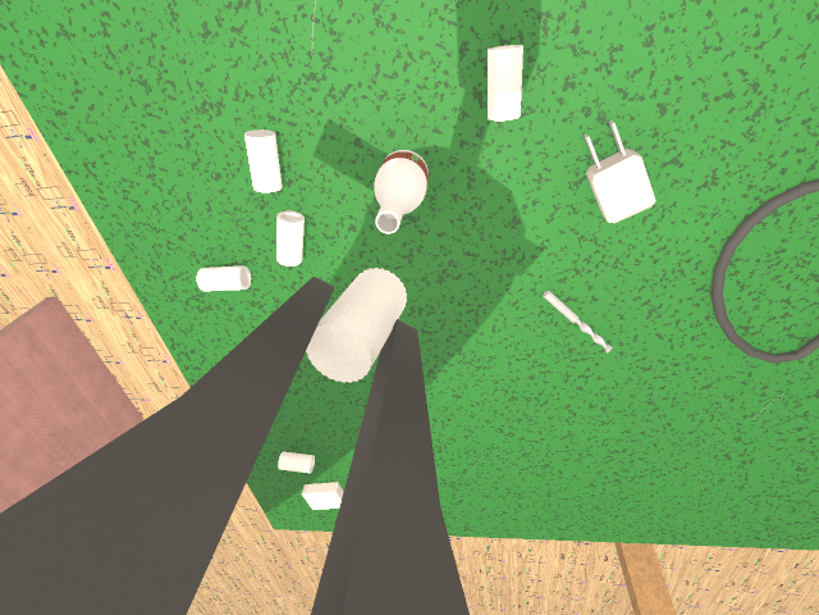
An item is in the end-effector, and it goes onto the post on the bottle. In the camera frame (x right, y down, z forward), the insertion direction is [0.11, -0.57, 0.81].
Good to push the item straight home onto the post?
Not yet. Tilt the item's back end 10 degrees right and 2 degrees away from the camera, pivoting on its leading end. Move the item 5.4 mm left and 15.3 mm away from the camera. Then guide it straight on.
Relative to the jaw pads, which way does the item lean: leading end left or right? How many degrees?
10 degrees right
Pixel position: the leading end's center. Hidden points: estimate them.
(379, 293)
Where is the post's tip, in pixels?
(387, 222)
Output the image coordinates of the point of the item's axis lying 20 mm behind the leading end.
(355, 329)
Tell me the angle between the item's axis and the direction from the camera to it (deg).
34
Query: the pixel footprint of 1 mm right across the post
2.2
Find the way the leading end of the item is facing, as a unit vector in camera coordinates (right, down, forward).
[0.26, -0.48, 0.84]
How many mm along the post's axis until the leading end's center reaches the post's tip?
78.0 mm
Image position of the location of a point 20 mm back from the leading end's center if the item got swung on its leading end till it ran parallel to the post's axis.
(367, 336)
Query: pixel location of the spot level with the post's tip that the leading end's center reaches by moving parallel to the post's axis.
(408, 196)
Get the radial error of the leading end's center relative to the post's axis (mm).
16.2
